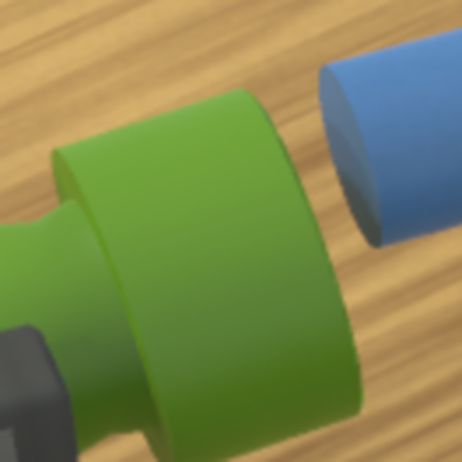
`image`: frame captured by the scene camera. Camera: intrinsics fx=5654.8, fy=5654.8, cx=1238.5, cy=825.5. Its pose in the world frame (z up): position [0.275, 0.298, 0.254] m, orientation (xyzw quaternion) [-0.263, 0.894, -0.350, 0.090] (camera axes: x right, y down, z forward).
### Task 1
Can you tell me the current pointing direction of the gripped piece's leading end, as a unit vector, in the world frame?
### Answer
[-0.54, -0.84, 0.06]

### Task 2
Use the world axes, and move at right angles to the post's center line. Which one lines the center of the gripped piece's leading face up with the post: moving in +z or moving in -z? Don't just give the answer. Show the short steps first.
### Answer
Move down in the image ≈ -4.2 mm, along [-0.56, 0.36, -0.74]
Move away from the camera ≈ -3.5 mm, along [0.63, -0.40, -0.67]
z: -4.2 × -0.74 + -3.5 × -0.67 = 5.5 mm
Answer: +z

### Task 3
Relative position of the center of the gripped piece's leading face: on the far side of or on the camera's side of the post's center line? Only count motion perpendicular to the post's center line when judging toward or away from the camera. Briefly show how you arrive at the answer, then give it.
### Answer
Leading end at [302, 251], post at [349, 157]
Gap along the axis ≈ 3.3 mm
Pushed straight on, it lands at [360, 235]
Its miss has a component of 12.1 px away from the camera
Scale that way ≈ 3.46 px/mm
Offset = 12.1 / 3.46 = 3.5 mm
Answer: Far side

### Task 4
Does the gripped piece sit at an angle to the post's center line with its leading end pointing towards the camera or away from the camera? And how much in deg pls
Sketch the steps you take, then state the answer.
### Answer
If it were straight, the gripped piece would be seen about 80° from end-on
It's seen about 82° from end-on
Its rear end leans 82 - 80 = 2° away from the camera, so its leading end points towards the camera
Answer: Towards, 2°

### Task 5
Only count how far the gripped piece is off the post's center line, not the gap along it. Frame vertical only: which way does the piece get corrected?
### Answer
Toward the top

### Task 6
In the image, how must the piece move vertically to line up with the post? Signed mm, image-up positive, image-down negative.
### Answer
+4.2 mm

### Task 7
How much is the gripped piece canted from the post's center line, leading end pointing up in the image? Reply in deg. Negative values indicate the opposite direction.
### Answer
3
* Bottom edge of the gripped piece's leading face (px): [360, 415]
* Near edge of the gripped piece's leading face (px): [327, 246]
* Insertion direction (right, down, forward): [0.91, -0.30, 0.30]
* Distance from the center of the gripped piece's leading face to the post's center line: 5.5 mm
